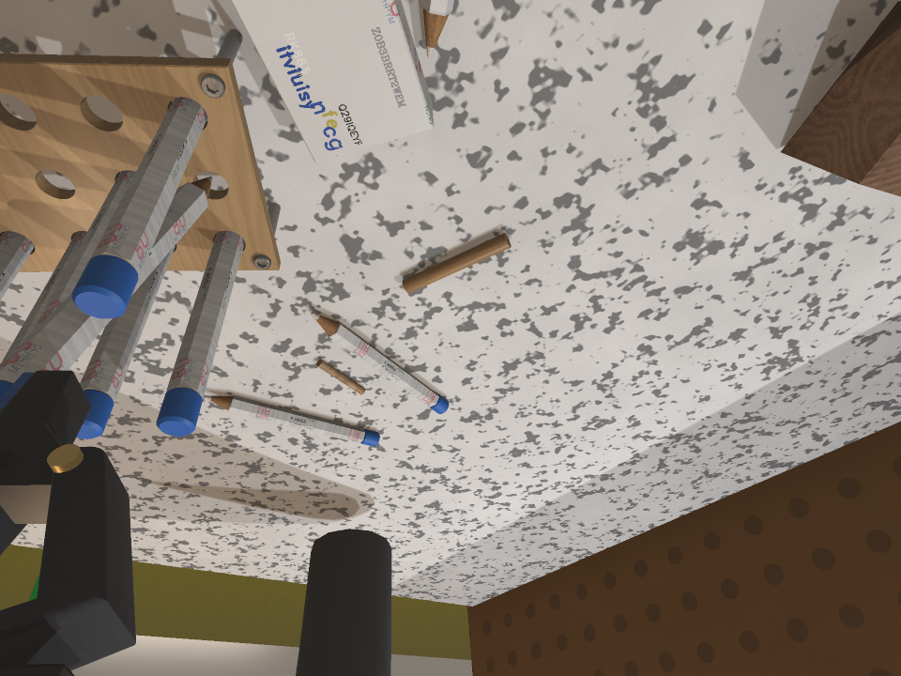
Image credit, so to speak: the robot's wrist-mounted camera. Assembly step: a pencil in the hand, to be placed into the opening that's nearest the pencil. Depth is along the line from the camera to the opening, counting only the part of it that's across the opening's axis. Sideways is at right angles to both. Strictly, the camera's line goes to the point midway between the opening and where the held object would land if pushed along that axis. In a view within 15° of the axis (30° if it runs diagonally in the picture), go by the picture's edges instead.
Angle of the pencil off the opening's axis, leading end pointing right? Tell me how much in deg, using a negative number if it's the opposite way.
+11
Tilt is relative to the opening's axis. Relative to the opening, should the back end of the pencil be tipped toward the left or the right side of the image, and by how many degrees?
Toward the right side, 11 degrees
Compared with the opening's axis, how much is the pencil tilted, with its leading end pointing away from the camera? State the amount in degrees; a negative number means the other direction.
+6
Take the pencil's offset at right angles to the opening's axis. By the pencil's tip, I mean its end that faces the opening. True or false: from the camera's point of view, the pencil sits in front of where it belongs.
True
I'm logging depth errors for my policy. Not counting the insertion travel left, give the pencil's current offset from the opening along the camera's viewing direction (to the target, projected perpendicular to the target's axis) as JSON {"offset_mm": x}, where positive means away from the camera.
{"offset_mm": -3.3}
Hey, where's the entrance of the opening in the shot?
[210, 185]
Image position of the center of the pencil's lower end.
[210, 177]
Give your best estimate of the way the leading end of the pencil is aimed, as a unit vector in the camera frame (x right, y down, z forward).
[0.04, -0.63, 0.78]
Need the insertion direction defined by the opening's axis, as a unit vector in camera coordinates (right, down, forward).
[-0.06, -0.76, 0.64]
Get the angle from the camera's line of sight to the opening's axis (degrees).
38°
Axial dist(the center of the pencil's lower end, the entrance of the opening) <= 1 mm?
yes
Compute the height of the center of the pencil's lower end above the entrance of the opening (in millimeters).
0.3 mm
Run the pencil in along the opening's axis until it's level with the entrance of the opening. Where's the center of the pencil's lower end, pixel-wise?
[211, 177]
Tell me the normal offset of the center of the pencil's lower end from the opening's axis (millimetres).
3.4 mm
